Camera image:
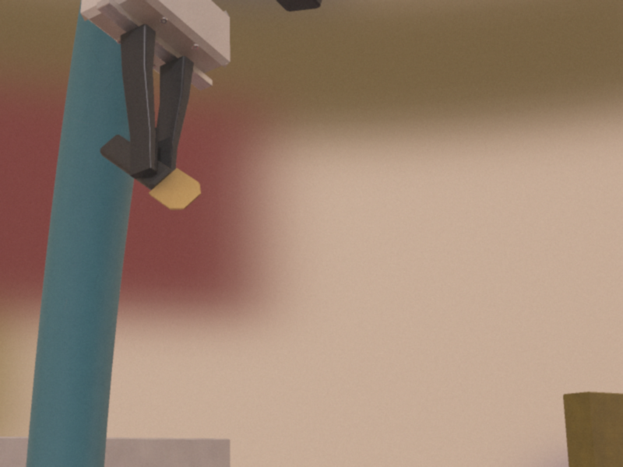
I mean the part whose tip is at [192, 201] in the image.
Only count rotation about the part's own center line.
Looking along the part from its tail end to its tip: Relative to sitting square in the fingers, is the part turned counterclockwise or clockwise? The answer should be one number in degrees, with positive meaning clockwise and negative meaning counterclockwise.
-19
